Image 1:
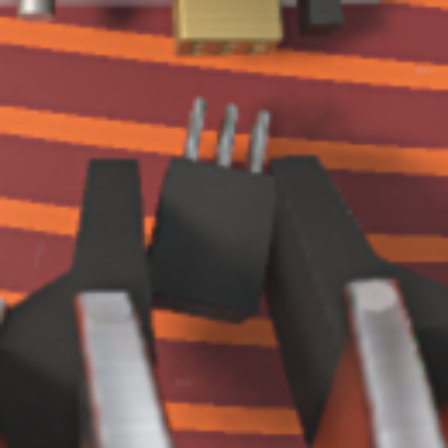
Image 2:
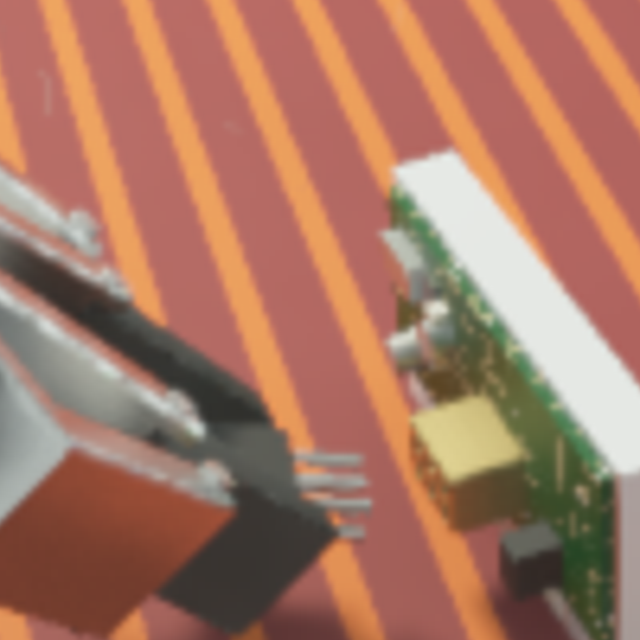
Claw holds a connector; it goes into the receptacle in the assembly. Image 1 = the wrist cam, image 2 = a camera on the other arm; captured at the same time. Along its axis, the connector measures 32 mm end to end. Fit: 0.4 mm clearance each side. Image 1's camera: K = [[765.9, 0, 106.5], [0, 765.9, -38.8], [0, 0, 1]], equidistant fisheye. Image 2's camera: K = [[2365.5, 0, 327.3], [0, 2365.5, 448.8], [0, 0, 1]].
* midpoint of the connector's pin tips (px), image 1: (229, 115)
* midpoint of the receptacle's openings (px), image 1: (227, 48)
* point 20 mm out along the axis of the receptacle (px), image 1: (231, 172)
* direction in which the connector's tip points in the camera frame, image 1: [0.22, -0.79, 0.57]
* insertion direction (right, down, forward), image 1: [0.00, -0.94, 0.34]
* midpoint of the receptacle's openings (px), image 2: (429, 476)
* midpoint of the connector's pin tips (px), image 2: (361, 497)
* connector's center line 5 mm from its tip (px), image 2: (327, 495)
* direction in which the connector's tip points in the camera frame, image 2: [0.97, 0.07, 0.22]
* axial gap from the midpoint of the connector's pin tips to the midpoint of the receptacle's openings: 11 mm
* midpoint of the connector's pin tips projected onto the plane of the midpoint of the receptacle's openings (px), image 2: (429, 476)
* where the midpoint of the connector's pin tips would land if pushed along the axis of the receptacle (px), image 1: (227, 48)
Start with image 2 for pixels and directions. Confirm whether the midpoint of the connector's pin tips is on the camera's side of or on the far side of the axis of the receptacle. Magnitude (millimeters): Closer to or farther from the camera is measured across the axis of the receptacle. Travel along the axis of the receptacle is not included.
0 mm
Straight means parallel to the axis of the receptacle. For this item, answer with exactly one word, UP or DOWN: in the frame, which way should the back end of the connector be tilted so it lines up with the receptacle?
DOWN
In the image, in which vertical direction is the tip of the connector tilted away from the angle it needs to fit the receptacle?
Down
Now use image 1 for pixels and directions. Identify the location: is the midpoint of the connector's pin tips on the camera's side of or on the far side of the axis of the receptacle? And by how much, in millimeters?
0 mm
